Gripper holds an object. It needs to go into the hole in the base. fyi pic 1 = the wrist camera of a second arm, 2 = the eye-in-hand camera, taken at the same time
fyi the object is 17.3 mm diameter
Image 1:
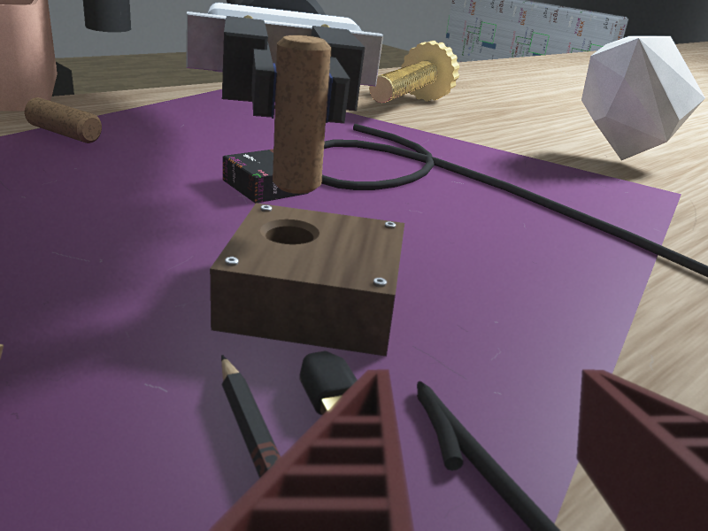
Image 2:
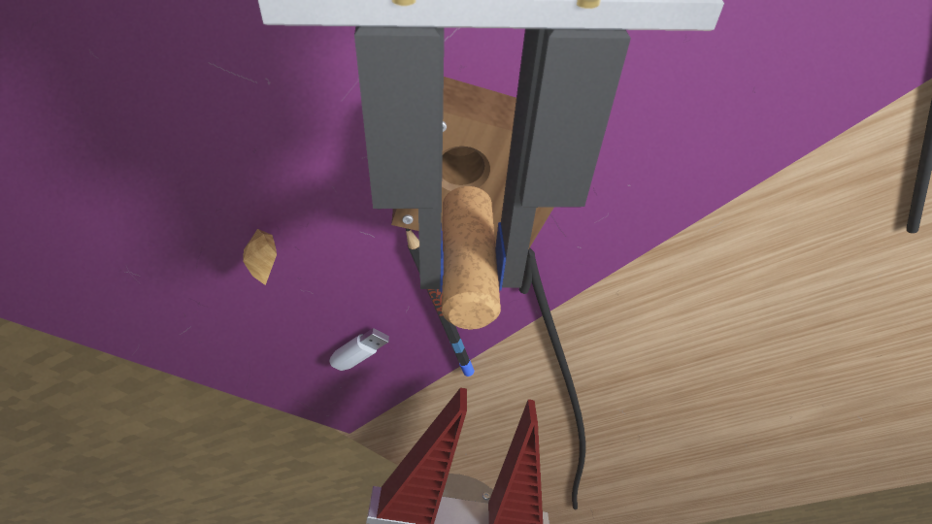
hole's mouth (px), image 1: (290, 231)
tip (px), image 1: (296, 186)
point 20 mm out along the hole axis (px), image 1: (292, 180)
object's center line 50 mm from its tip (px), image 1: (304, 39)
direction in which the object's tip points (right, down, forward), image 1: [-0.09, 0.88, 0.46]
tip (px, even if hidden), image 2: (466, 201)
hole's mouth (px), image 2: (461, 170)
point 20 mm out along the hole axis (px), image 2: (462, 206)
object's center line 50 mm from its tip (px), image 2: (471, 315)
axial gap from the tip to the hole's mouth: 17.6 mm
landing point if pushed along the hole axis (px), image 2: (465, 170)
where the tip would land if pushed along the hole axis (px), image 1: (294, 231)
